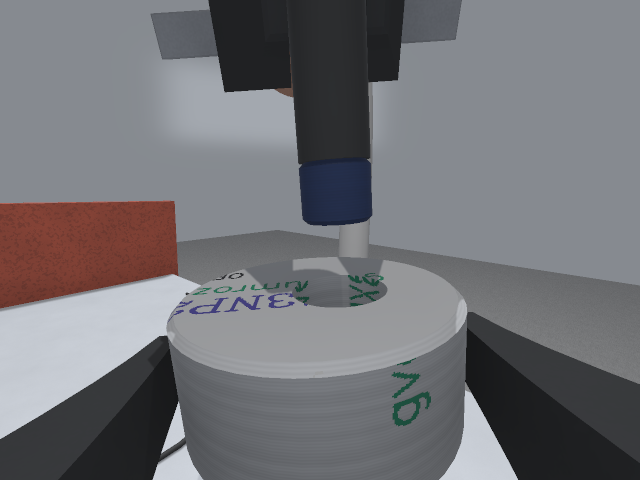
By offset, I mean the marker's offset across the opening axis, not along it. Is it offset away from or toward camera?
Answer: Toward
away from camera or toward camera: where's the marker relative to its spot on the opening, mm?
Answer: toward camera, 2.3 mm
